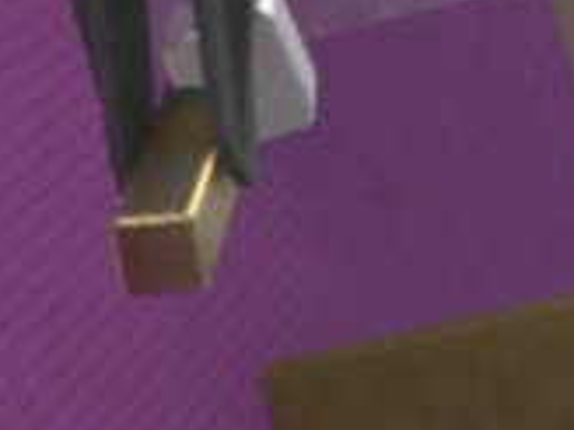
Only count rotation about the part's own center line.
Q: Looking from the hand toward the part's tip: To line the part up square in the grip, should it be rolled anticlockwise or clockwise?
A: Clockwise
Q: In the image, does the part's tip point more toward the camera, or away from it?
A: Toward
